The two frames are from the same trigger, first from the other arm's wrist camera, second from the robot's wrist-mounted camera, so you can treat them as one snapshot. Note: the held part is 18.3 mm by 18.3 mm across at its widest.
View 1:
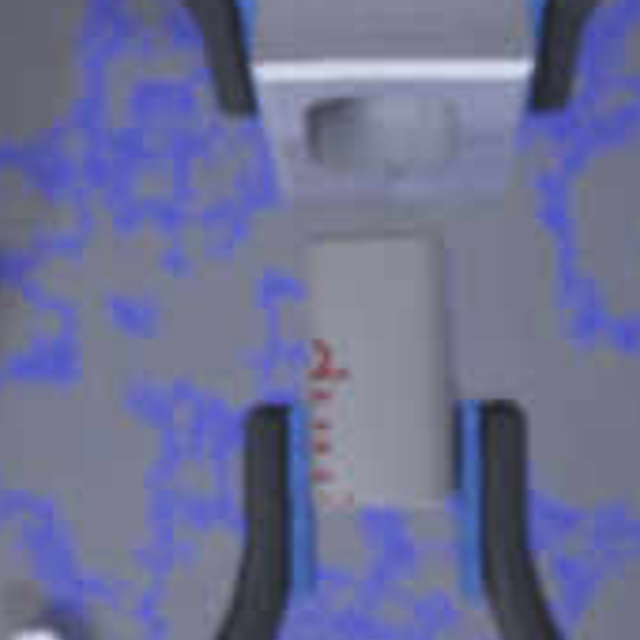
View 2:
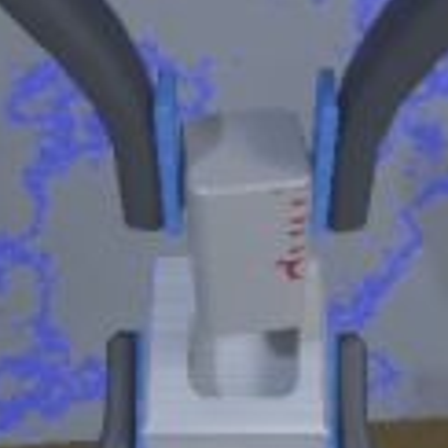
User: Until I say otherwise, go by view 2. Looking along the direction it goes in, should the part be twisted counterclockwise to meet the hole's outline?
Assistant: No.
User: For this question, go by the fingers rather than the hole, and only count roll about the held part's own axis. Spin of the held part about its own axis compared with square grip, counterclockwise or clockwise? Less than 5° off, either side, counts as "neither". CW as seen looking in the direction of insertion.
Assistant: counterclockwise
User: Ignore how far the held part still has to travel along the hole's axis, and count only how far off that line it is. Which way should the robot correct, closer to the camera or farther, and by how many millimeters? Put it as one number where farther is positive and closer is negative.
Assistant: -3 mm
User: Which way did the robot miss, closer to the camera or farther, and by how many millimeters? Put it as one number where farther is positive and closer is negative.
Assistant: +3 mm
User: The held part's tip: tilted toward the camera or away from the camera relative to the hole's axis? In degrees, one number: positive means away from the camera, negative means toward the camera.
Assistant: -12
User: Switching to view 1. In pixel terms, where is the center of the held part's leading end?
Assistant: x=381, y=245
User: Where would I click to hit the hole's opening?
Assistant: x=382, y=136
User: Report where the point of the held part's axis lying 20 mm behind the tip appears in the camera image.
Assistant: x=384, y=393
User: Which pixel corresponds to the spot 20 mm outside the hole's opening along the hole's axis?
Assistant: x=383, y=272
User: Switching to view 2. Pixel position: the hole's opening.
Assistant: x=243, y=346
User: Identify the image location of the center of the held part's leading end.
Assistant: x=245, y=294
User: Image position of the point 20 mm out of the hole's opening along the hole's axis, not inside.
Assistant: x=244, y=298
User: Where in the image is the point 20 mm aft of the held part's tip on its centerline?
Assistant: x=244, y=213
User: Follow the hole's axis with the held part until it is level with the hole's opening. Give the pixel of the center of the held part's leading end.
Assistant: x=245, y=330
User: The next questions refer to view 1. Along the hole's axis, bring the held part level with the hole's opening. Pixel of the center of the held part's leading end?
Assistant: x=381, y=147
